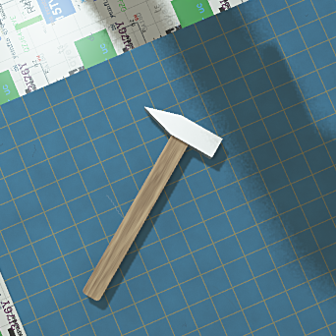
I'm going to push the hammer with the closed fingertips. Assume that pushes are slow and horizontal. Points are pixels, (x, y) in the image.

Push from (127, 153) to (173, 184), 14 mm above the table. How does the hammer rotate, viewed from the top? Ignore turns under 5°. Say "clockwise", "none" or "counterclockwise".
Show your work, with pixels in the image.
In the image, it goes mostly right.
The center of mass is at (181, 143).
The push's line passes below the center of mass.
Pushing right, below the center of mass, turns it counterclockwise.
Answer: counterclockwise
